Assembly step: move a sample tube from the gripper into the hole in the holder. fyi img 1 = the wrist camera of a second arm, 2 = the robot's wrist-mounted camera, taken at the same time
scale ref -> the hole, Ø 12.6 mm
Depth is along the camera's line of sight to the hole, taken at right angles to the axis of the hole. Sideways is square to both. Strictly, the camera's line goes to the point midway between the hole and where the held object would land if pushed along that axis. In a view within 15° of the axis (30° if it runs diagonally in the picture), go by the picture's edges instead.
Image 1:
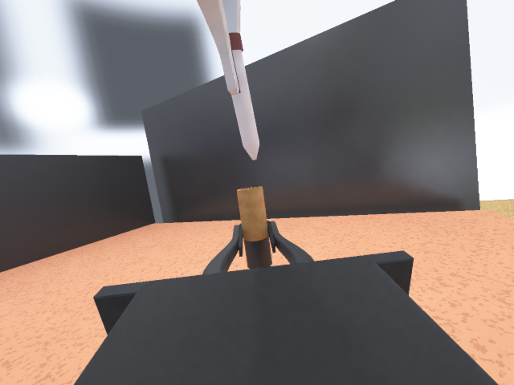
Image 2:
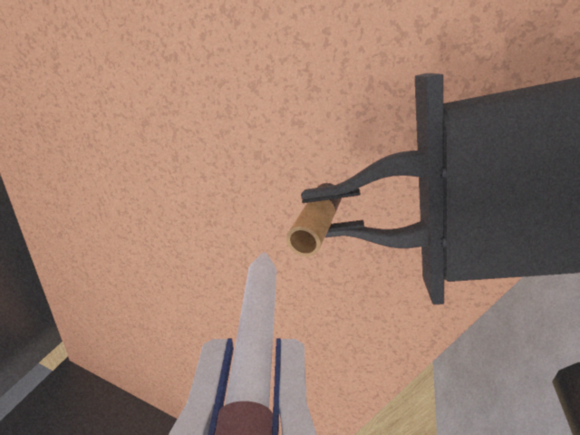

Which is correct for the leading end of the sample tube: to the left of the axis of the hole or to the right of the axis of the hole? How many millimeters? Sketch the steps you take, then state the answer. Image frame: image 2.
Tip at (264, 254), hole at (303, 242)
Gap along the axis ≈ 18.2 mm
Pushed straight in, it lands at (280, 231)
Its miss has a component of 24.9 px left
Scale that way ≈ 2.2 px/mm
Offset = 24.9 / 2.2 = 11.3 mm
So: left, 11.3 mm
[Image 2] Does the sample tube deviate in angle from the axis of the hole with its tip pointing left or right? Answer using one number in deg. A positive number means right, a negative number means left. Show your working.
Tip at (264, 254)
50 mm back along its center line: (251, 371)
If it were straight, that would be at (192, 361)
The difference has a component of 55.7 px right
At about 3.68 px/mm, that's 55.7 / 3.68 = 15.1 mm
Its back end leans asin(15.1 / 50) = 18° that way, so its tip points left
So: -18
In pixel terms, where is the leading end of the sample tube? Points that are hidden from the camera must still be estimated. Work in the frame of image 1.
(254, 159)
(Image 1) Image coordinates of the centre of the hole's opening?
(249, 188)
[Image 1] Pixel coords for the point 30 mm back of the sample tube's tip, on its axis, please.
(244, 112)
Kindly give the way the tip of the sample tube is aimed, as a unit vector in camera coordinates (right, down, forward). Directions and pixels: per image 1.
[0.19, 0.90, 0.40]
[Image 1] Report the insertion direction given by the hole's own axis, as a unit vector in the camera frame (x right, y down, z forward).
[0.13, 0.99, 0.08]
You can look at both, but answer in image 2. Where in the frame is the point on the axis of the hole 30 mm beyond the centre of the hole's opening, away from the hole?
(279, 286)
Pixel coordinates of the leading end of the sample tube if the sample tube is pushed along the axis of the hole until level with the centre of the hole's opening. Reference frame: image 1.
(258, 186)
